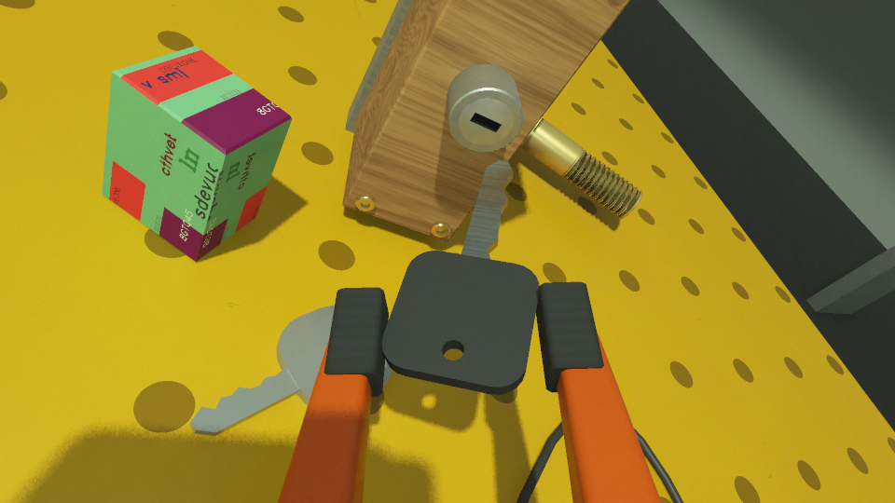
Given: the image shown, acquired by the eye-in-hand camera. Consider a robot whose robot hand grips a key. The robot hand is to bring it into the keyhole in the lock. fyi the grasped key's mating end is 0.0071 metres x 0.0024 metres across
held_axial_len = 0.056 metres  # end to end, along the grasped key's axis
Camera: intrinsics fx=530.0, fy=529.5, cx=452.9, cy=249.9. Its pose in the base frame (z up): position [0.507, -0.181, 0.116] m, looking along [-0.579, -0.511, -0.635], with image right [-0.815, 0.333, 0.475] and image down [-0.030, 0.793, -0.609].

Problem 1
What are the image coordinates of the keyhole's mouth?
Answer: (485,122)

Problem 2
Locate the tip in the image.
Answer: (503,164)

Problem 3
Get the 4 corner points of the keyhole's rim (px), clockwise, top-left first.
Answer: (475,112), (501,124), (496,132), (469,120)

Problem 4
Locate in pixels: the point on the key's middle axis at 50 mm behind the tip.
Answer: (454,351)

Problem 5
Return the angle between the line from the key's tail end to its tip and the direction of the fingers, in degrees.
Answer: 15°

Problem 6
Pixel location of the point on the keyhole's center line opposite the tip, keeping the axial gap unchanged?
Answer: (488,145)

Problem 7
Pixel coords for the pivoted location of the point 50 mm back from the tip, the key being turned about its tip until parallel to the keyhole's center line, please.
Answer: (530,344)

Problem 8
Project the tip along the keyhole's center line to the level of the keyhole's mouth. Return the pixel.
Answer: (499,142)

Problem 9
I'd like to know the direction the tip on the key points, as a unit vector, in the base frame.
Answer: [-0.51, -0.84, 0.21]

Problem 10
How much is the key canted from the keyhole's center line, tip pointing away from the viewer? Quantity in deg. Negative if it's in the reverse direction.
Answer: -3

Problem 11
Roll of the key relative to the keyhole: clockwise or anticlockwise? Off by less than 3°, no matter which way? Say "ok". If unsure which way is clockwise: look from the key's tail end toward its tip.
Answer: Anticlockwise

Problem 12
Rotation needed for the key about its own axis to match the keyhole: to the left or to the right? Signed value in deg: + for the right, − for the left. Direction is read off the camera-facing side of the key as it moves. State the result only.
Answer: 30

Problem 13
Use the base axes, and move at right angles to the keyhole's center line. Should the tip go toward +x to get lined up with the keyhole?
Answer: Yes

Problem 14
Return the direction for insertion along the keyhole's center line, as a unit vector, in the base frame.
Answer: [-0.34, -0.94, 0.00]

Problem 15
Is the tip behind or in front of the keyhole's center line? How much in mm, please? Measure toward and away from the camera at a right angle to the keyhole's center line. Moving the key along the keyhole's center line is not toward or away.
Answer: Behind, 6.3 mm

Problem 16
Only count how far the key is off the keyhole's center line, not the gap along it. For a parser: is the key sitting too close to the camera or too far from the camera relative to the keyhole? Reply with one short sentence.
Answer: It is too far from the camera.

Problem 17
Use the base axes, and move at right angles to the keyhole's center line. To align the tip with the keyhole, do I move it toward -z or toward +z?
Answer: +z

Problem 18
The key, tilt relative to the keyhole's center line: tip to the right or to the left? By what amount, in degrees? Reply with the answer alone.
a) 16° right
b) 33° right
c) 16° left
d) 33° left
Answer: a

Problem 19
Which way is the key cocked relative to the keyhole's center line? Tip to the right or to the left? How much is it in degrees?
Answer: Right, 16°
